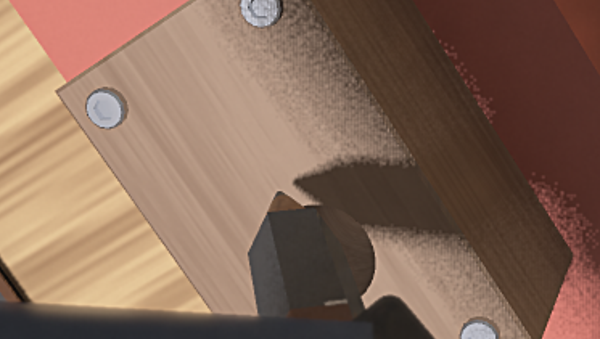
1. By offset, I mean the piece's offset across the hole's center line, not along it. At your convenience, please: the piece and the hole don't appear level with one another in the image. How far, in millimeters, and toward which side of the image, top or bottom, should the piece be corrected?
Toward the bottom, 11.2 mm
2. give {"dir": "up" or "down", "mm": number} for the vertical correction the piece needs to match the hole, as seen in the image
{"dir": "down", "mm": 11.2}
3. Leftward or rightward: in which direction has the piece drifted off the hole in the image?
Leftward
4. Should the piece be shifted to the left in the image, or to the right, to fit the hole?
It should be shifted to the right.
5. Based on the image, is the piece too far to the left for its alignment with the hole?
Yes
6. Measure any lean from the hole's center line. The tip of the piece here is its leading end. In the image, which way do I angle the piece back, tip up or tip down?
Tip up
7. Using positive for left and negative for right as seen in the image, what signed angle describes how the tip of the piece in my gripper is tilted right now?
21°
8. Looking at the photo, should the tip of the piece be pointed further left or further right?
It should be pointed further right.
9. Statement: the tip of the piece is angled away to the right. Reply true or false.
false
